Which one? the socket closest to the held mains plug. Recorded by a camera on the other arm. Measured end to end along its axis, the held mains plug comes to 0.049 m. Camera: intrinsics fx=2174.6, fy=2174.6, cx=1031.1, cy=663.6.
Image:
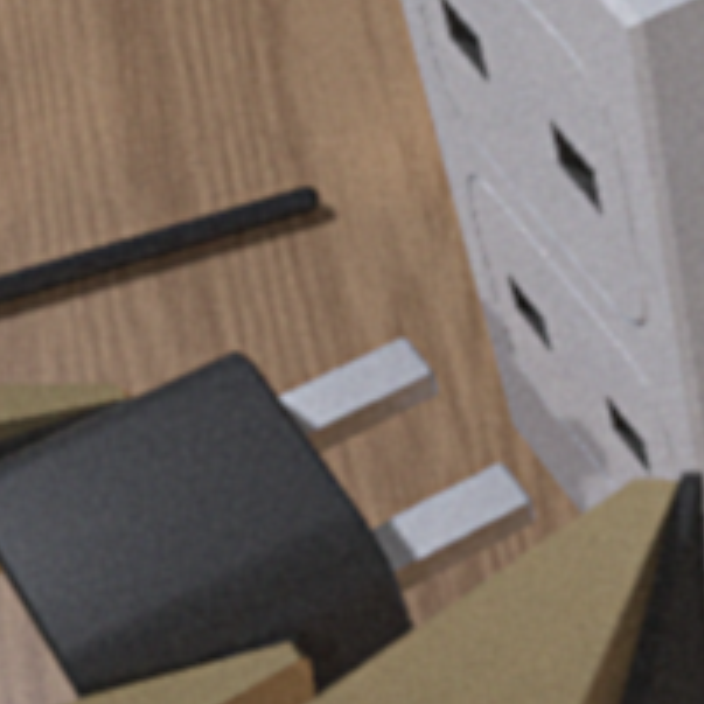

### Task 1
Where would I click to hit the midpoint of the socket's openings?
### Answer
(578, 373)
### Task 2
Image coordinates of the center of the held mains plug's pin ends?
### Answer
(471, 426)
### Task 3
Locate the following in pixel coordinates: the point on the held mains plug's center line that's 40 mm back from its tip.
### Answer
(130, 598)
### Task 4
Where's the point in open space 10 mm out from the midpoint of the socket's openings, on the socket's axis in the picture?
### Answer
(499, 412)
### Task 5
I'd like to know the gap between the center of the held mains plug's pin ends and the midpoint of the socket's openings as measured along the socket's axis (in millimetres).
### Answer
13.6 mm
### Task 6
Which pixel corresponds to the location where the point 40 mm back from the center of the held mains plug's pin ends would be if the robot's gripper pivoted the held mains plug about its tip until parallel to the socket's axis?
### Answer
(130, 598)
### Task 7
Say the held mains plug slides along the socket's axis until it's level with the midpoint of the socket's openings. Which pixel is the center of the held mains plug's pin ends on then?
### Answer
(578, 373)
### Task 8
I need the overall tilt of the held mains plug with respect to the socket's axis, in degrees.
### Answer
0.0°
